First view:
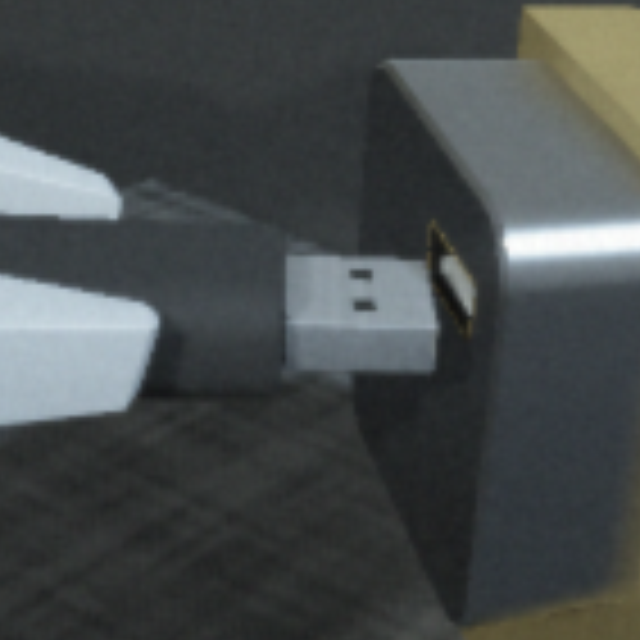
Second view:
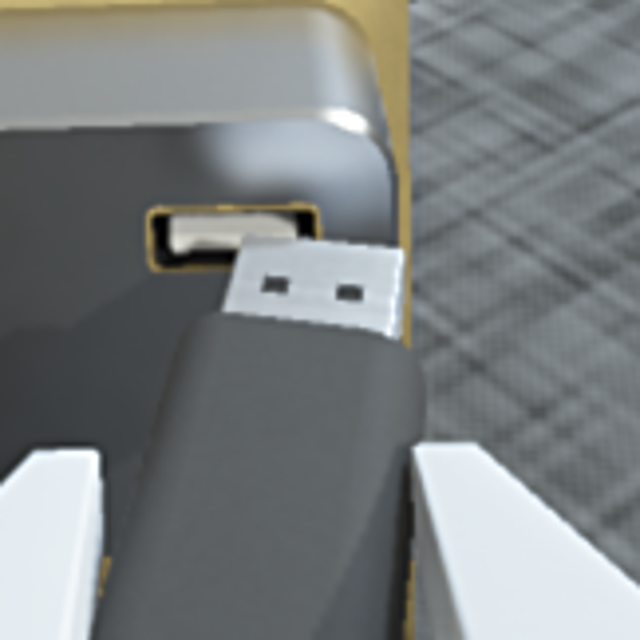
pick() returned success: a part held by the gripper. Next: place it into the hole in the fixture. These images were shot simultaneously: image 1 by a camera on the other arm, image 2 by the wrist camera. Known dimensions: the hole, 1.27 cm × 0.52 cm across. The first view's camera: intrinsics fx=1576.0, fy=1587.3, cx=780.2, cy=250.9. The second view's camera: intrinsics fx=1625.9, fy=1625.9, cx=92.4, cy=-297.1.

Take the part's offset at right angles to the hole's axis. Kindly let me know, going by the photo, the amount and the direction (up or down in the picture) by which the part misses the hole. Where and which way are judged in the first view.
Down, 2.9 mm

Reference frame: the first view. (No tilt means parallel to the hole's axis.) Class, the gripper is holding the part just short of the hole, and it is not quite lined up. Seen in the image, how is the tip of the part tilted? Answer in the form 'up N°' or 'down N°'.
down 6°

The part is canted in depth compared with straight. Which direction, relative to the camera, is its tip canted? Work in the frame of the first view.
Toward the camera

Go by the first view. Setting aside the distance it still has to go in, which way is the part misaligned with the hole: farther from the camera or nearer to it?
Nearer
